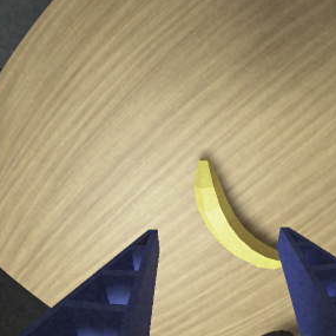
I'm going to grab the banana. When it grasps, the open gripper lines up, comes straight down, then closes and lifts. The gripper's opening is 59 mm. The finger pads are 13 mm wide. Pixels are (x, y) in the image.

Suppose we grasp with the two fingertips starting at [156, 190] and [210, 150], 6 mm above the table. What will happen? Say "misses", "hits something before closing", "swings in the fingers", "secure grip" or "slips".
slips
